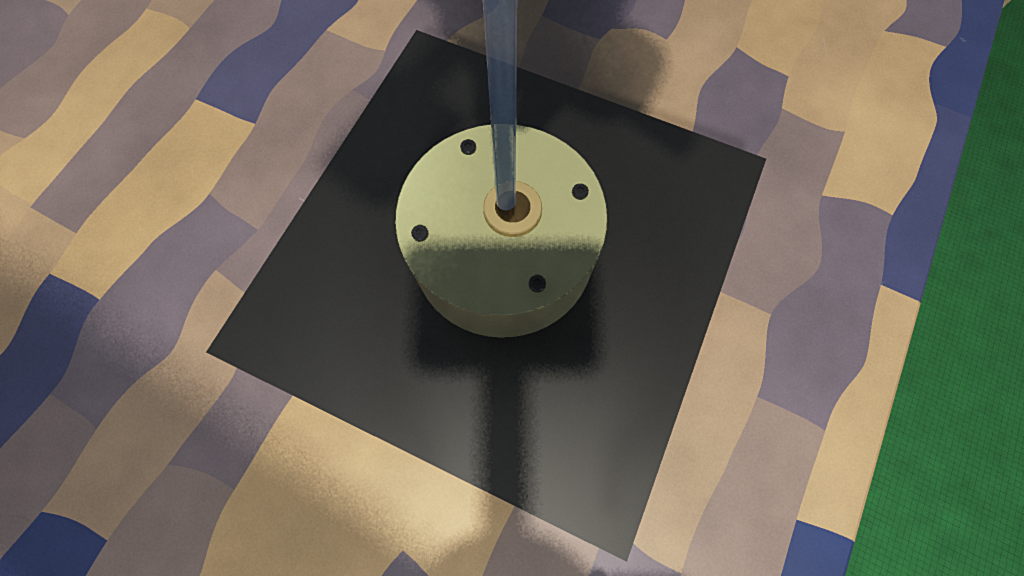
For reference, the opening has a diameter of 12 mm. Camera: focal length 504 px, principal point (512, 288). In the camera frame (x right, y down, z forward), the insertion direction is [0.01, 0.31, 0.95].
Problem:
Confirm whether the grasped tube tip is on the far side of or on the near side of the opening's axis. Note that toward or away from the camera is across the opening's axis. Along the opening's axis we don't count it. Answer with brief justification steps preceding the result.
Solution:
Tip at (506, 201), opening at (512, 206)
Gap along the axis ≈ 2.0 mm
Pushed straight in, it lands at (506, 204)
Its miss has a component of 2.1 px to the far side
Scale that way ≈ 2.68 px/mm
Offset = 2.1 / 2.68 = 0.8 mm
Answer: Far side
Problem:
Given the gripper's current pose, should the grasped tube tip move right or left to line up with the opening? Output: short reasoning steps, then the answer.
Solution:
Tip at (506, 201), opening at (512, 206)
Gap along the axis ≈ 2.0 mm
Pushed straight in, it lands at (506, 204)
Its miss has a component of 6.6 px left
Scale that way ≈ 2.98 px/mm
Offset = 6.6 / 2.98 = 2.2 mm
Answer: Right
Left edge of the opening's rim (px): (494, 206)
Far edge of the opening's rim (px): (512, 190)
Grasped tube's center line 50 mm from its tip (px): (503, 100)
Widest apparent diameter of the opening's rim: 36 px
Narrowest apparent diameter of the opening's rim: 32 px
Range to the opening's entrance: 17.1 cm
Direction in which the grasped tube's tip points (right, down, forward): [0.00, 0.32, 0.95]
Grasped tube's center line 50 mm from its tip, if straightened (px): (502, 101)
